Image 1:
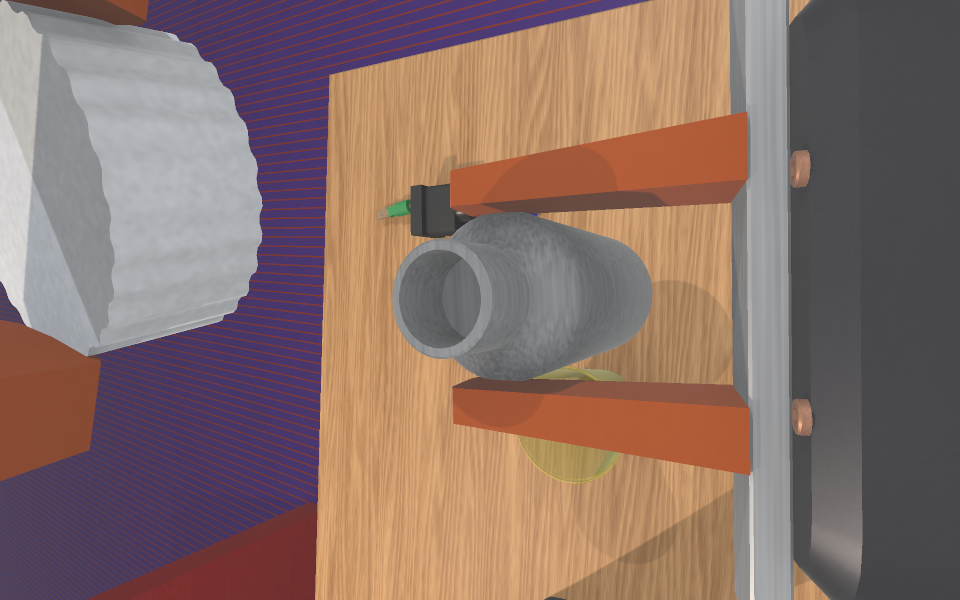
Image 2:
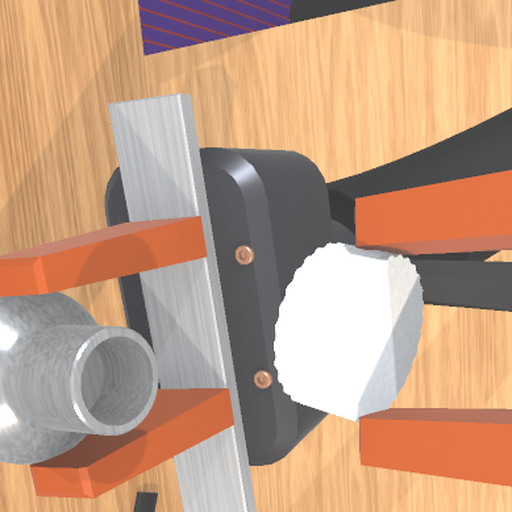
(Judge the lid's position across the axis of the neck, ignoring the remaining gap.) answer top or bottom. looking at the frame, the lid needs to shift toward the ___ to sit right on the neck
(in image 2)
bottom
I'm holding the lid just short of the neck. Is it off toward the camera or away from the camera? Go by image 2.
It's off toward the camera.
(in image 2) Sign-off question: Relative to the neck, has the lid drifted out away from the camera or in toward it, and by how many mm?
In toward the camera, 1 mm
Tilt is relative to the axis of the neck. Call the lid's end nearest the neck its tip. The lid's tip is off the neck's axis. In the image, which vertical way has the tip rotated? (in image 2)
Up
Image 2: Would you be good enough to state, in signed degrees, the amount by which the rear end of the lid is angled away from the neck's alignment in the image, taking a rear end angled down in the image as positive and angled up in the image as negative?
+12°
